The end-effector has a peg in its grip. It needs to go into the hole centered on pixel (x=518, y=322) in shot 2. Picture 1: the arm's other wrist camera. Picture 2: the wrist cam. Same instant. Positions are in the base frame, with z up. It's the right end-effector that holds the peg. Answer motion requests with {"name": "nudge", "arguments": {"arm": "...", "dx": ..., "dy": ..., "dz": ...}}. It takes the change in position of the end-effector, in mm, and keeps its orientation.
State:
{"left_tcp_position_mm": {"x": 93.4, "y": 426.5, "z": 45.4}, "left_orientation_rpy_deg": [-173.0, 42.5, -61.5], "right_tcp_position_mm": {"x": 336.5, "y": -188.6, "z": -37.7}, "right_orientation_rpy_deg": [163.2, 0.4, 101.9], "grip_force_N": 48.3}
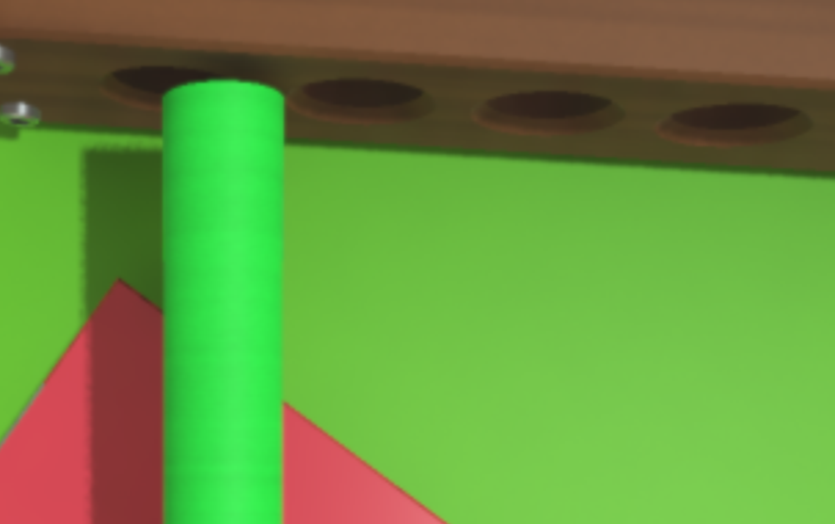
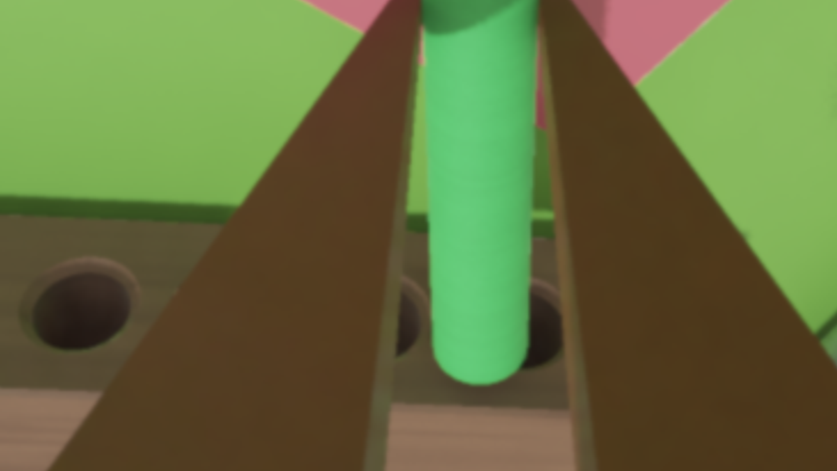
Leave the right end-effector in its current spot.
{"name": "nudge", "arguments": {"arm": "right", "dx": 0.0, "dy": 0.0, "dz": 0.0}}
